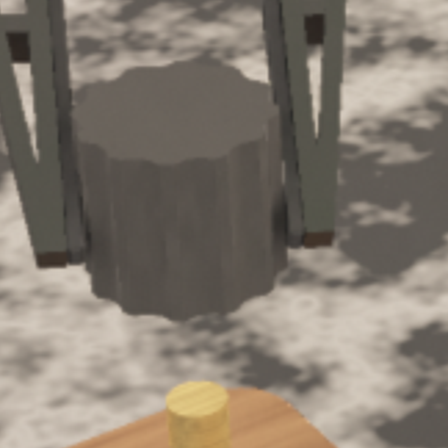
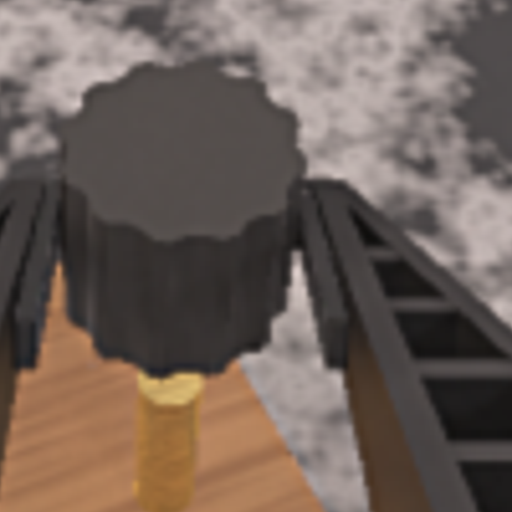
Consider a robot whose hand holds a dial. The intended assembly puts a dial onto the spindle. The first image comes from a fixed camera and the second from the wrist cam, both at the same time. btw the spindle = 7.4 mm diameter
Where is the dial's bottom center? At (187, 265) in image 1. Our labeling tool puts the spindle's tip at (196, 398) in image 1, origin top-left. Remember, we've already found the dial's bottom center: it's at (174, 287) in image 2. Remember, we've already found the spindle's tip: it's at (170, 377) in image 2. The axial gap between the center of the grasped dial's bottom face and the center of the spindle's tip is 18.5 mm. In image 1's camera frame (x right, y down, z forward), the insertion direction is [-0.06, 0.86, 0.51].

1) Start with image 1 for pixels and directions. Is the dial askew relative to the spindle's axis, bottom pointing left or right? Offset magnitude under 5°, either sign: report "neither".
neither
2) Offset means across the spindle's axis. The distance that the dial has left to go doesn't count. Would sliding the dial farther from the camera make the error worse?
Yes
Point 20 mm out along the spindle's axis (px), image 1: (186, 262)
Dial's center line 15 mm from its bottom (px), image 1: (179, 159)
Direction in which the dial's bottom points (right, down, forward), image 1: [-0.06, 0.86, 0.51]
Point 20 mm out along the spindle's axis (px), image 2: (176, 267)
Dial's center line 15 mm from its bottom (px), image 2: (180, 192)
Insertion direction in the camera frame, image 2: [-0.03, 0.65, 0.76]
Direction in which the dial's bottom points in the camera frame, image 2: [-0.03, 0.65, 0.76]
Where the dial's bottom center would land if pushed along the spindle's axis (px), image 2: (169, 389)
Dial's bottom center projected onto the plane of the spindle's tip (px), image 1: (196, 391)
